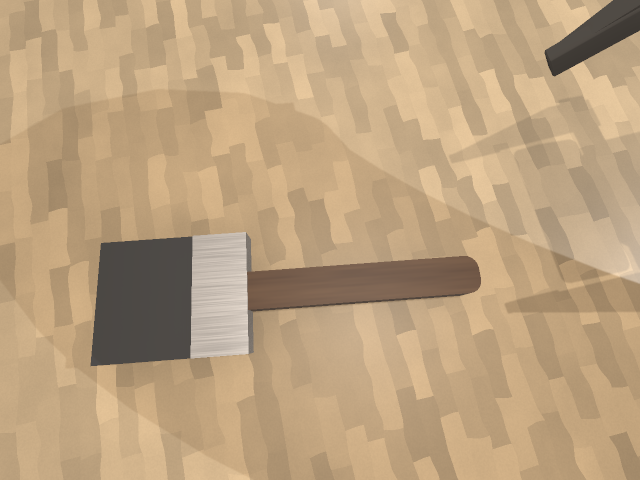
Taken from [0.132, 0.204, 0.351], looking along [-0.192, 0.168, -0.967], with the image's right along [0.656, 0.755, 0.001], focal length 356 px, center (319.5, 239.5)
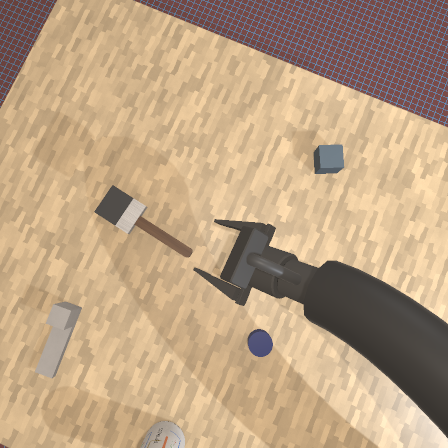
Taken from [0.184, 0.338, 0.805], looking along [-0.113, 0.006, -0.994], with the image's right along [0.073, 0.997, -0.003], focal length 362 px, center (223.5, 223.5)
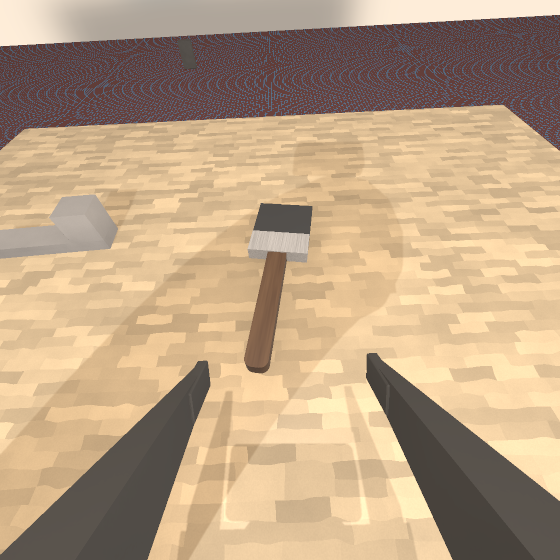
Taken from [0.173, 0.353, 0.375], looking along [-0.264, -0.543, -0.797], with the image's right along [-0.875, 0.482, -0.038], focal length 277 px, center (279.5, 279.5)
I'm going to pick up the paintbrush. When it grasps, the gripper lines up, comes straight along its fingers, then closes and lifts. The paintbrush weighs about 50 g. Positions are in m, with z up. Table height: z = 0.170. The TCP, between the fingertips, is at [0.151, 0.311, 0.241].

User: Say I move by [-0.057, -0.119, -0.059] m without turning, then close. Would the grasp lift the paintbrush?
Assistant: Yes

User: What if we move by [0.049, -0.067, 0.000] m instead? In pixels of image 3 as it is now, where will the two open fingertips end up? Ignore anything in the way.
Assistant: [88, 313] and [221, 306]

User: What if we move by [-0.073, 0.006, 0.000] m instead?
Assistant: [338, 316] and [479, 309]

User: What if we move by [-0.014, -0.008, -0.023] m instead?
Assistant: [237, 361] and [368, 355]

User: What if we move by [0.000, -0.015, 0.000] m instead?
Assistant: [199, 347] and [346, 340]

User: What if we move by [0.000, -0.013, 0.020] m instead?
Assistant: [188, 333] and [357, 325]

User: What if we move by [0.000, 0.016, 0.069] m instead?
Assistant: [166, 338] and [466, 324]

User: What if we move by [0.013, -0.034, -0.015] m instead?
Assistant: [175, 342] and [305, 336]

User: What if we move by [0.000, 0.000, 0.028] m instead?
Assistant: [193, 350] and [380, 341]
